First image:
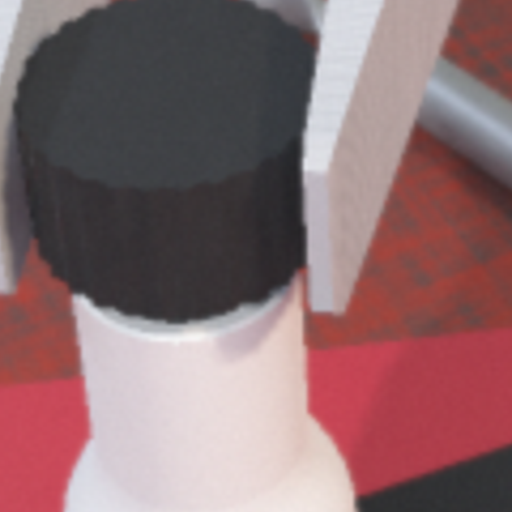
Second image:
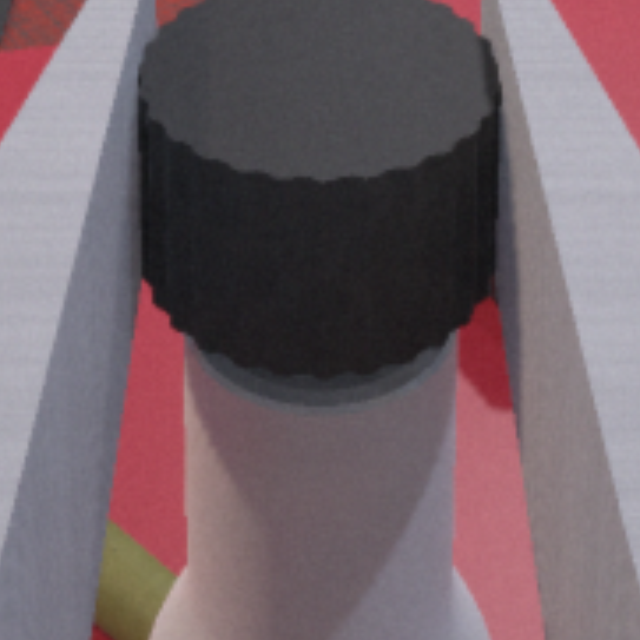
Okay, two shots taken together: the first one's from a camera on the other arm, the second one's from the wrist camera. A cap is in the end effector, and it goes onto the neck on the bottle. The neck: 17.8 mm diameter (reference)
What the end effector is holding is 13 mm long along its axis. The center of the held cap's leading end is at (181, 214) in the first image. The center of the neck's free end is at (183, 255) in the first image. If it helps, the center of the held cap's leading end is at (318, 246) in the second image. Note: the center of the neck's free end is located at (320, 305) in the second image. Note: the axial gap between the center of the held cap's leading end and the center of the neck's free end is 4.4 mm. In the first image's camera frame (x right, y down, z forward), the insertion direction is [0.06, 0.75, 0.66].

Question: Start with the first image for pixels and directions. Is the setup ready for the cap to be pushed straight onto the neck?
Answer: Yes. It's lined up and straight, so push it straight on.

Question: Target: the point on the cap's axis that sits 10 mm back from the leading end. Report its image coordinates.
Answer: (171, 115)

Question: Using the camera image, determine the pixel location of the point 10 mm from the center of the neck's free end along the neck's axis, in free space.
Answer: (173, 159)

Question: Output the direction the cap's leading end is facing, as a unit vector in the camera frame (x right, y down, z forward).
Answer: [0.06, 0.75, 0.65]

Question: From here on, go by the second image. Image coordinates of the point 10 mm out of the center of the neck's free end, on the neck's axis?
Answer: (320, 168)

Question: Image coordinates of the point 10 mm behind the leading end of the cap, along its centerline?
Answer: (319, 107)

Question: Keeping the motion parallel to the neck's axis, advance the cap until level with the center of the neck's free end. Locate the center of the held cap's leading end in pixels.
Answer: (318, 305)

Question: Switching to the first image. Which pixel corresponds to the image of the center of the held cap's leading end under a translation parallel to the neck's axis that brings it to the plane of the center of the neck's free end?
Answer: (185, 256)
